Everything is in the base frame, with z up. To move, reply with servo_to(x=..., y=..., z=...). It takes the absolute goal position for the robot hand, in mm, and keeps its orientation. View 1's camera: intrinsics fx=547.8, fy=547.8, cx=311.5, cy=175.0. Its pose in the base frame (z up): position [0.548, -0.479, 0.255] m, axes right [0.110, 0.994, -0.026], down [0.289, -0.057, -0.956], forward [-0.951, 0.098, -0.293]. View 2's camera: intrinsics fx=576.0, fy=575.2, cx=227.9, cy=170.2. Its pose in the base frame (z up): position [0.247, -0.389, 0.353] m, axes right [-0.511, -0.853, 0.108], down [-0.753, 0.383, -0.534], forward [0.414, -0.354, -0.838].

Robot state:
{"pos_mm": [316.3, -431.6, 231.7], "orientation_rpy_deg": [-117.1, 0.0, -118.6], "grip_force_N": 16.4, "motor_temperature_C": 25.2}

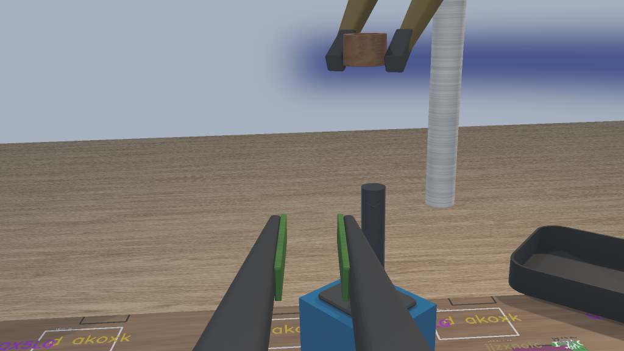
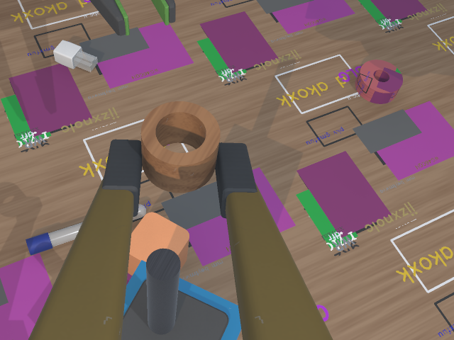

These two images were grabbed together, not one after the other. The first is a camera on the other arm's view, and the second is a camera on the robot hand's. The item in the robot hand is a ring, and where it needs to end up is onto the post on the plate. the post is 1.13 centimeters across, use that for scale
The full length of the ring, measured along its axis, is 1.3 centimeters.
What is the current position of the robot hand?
[316.3, -431.6, 231.7]
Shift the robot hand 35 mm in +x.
servo_to(x=351.3, y=-431.6, z=231.7)
